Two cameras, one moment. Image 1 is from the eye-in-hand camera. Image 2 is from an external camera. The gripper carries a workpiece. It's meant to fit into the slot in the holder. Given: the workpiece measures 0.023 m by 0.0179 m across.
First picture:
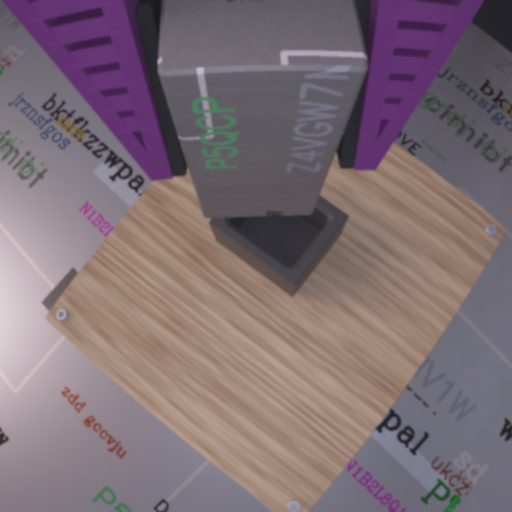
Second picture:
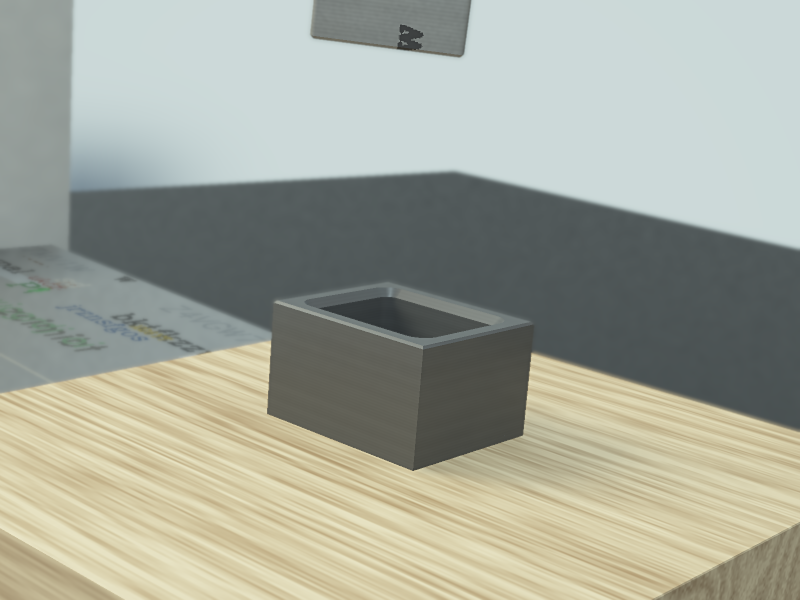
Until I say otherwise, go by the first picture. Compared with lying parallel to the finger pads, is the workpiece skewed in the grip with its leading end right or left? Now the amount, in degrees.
left, 3°
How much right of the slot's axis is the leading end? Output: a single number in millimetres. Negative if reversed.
-5.3
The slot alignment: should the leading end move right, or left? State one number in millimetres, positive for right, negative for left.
5.3
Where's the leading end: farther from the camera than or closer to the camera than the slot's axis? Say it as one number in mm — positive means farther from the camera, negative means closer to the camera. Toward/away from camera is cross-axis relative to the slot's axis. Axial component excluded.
-6.6
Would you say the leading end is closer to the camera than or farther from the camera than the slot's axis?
closer
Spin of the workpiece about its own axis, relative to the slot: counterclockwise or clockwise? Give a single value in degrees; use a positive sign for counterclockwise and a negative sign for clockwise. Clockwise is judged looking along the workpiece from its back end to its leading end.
40
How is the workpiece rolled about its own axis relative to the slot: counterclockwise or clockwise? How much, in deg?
counterclockwise, 40°
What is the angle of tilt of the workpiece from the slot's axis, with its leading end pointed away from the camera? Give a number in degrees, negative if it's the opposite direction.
2
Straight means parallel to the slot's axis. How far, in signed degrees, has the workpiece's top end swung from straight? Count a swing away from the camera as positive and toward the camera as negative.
-2°
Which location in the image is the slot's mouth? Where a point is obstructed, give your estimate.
[279, 217]
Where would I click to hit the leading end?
[256, 177]
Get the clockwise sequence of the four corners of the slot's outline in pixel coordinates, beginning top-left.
[266, 172], [331, 217], [292, 267], [226, 219]
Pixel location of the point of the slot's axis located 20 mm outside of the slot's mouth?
[279, 191]
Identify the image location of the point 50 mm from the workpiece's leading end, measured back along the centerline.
[260, 17]
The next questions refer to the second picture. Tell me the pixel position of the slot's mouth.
[404, 310]
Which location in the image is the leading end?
[389, 43]
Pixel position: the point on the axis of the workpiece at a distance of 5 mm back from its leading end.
[393, 10]
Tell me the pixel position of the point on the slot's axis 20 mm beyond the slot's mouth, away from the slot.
[413, 190]
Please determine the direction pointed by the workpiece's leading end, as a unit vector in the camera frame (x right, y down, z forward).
[-0.12, 0.96, 0.27]
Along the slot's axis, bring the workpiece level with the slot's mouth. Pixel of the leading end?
[368, 317]
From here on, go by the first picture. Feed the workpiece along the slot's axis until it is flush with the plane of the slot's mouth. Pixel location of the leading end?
[262, 238]
